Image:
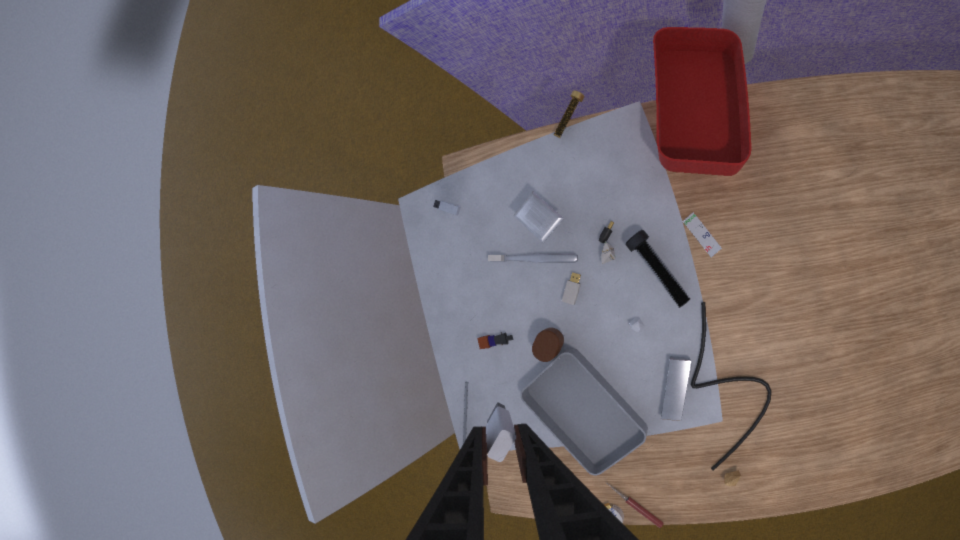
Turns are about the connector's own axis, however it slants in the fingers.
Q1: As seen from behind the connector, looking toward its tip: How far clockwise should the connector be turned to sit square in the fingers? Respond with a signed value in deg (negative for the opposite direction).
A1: -30
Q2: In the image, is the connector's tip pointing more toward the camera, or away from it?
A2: Away
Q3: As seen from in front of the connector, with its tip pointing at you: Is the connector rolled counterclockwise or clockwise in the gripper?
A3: Counterclockwise
